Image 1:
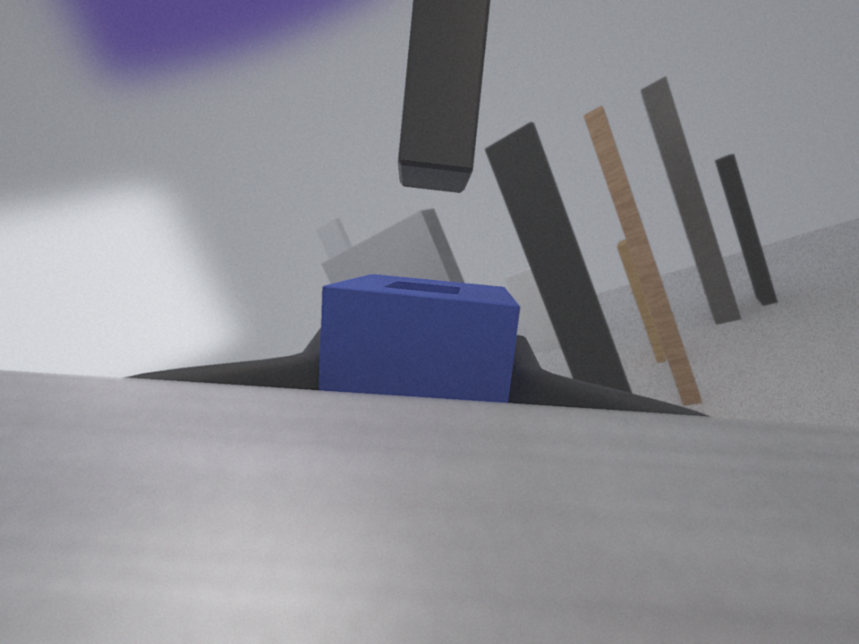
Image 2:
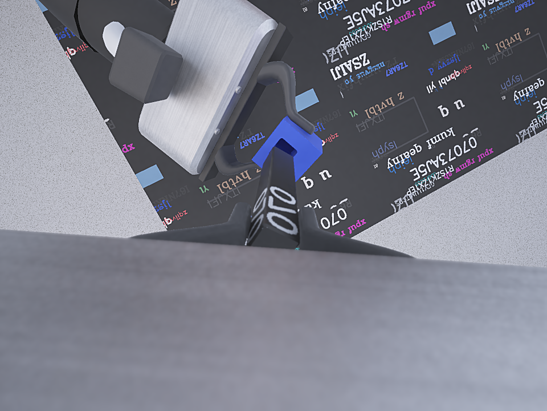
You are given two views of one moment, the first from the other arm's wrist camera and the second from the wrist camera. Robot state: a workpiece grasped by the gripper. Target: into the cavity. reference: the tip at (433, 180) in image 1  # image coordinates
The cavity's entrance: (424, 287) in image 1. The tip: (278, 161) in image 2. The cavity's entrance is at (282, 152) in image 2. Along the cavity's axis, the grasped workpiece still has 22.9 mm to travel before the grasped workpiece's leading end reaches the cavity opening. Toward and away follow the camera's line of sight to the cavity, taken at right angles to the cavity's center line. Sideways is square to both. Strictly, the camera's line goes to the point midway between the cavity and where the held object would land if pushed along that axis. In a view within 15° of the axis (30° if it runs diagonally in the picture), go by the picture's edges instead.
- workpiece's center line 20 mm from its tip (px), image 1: (442, 85)
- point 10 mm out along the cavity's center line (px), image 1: (428, 241)
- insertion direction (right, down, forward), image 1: [-0.09, 0.98, 0.19]
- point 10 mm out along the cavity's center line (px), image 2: (280, 156)
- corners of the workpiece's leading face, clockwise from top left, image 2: (274, 146), (292, 157), (281, 174), (263, 164)
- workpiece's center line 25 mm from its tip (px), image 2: (276, 177)
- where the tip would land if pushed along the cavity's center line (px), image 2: (282, 152)
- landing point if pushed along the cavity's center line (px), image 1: (424, 287)

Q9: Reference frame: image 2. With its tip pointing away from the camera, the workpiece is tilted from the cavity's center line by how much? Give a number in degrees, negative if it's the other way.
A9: -1

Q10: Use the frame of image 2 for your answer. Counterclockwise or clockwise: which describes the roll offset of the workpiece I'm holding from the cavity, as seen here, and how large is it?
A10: Counterclockwise, 8°.

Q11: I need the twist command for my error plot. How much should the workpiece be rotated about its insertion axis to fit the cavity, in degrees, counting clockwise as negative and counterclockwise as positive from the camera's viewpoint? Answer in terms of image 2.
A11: -8°

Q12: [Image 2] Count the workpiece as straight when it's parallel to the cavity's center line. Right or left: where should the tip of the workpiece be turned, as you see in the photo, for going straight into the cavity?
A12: right

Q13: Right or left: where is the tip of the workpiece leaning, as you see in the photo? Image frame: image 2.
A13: left

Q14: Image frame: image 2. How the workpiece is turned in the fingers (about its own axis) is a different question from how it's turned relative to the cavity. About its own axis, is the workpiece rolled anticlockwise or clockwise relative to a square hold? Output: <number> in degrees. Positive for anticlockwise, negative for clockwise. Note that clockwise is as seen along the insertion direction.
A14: -27

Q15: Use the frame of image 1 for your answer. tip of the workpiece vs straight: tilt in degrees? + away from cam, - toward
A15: -9°
